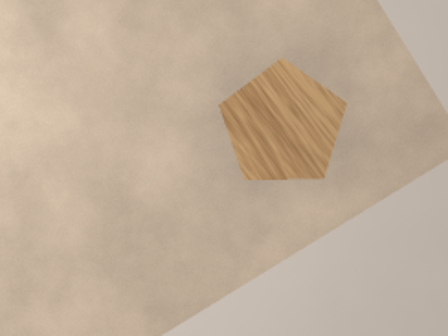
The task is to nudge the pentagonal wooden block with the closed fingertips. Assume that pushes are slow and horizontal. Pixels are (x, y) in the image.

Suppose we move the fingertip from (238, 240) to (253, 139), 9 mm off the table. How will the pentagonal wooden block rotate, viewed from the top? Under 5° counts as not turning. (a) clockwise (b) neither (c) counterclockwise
a
